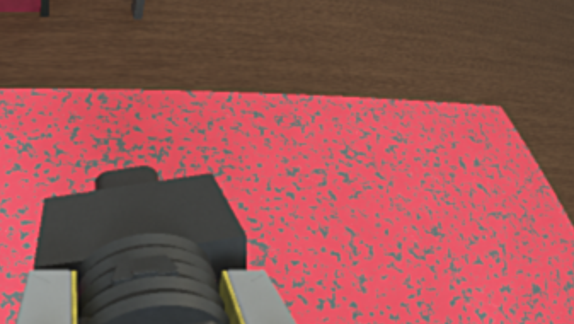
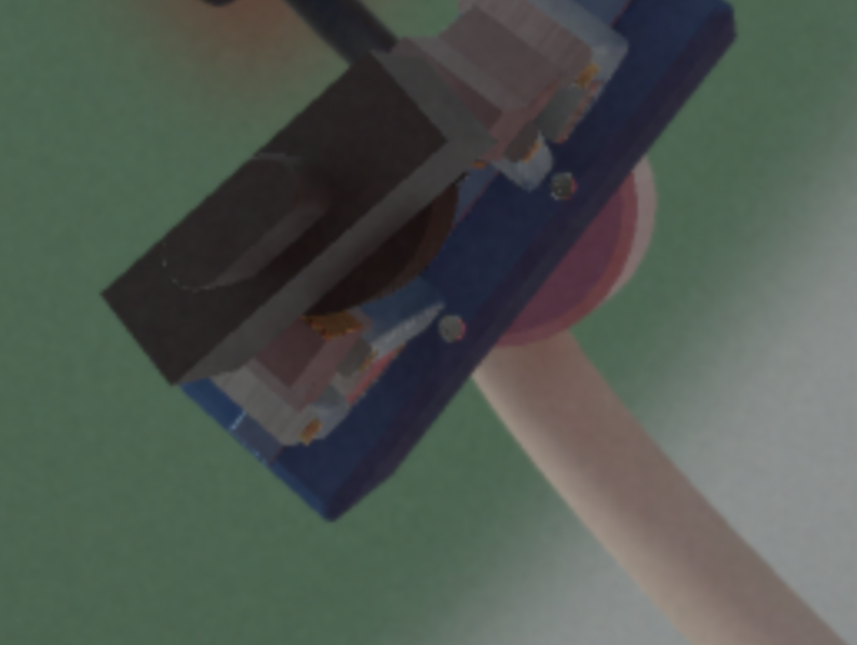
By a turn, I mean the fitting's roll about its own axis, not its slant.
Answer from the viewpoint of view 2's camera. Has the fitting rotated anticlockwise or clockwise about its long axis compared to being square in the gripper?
clockwise
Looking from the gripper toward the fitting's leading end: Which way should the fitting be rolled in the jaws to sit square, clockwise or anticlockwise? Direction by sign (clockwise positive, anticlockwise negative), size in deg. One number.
11
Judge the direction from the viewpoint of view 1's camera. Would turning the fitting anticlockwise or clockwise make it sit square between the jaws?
clockwise
